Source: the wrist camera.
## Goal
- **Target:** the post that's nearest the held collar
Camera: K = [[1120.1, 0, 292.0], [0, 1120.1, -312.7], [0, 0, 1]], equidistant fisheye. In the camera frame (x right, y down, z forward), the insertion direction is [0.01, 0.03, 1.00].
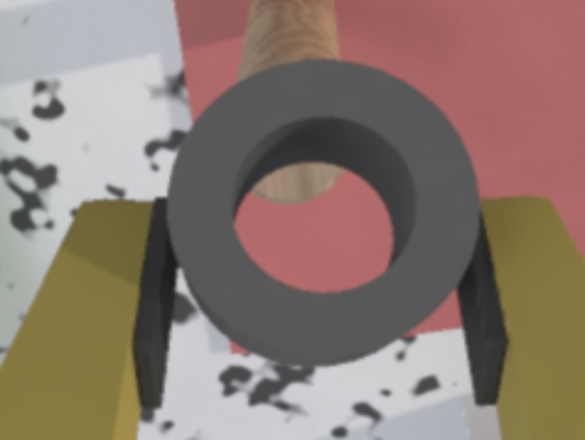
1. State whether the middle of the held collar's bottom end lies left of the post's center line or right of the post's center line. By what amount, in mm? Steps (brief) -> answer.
Leading end at (313, 237), post at (287, 152)
Gap along the axis ≈ 14.7 mm
Pushed straight on, it lands at (311, 167)
Its miss has a component of 24.9 px right
Scale that way ≈ 10.99 px/mm
Offset = 24.9 / 10.99 = 2.3 mm
=> Right, 2.3 mm

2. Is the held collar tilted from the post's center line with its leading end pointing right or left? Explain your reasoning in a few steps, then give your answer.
Leading end at (313, 237)
10 mm back along its center line: (321, 213)
If it were straight, that would be at (314, 297)
The difference has a component of 6.3 px right
At about 14.17 px/mm, that's 6.3 / 14.17 = 0.4 mm
Its tail end leans asin(0.4 / 10) = 2° that way, so its leading end points left
=> Left

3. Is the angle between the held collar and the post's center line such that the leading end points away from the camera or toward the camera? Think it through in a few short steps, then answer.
Leading end at (313, 237)
10 mm back along its center line: (321, 213)
If it were straight, that would be at (314, 297)
The difference has a component of 72.0 px toward the camera
At about 12.06 px/mm, that's 72.0 / 12.06 = 6.0 mm
Its tail end leans asin(6.0 / 10) = 37° that way, so its leading end points away from the camera
=> Away

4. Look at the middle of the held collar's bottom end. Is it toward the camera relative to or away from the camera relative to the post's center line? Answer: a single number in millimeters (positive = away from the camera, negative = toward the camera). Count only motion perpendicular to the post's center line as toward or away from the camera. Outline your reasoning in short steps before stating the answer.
Leading end at (313, 237), post at (287, 152)
Gap along the axis ≈ 14.7 mm
Pushed straight on, it lands at (311, 167)
Its miss has a component of 15.1 px away from the camera
Scale that way ≈ 9.86 px/mm
Offset = 15.1 / 9.86 = 1.5 mm
=> 1.5

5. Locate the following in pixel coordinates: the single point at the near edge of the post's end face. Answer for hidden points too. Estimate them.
(287, 104)

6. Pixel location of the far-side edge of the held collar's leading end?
(317, 367)

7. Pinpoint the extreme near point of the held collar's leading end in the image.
(309, 112)

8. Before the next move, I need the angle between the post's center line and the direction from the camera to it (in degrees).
22°

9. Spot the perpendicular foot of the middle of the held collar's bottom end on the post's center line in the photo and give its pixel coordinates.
(284, 220)
